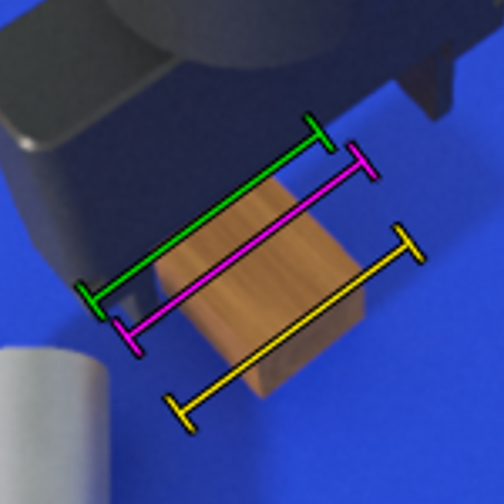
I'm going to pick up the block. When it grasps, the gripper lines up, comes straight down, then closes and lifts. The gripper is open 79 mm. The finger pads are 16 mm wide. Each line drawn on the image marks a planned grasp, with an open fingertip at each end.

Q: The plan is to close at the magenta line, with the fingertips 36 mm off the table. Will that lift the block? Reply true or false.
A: false
